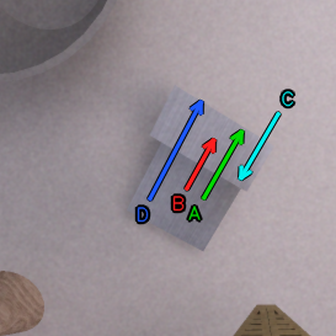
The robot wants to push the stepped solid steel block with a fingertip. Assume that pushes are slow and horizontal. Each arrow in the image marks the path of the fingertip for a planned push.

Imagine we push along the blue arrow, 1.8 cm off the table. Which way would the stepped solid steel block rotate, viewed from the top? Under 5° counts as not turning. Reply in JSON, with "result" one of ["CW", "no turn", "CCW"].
{"result": "CW"}

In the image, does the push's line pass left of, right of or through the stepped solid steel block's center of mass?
Left of it

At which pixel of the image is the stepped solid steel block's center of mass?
[205, 159]

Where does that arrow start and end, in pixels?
From [149, 199] to [200, 102]
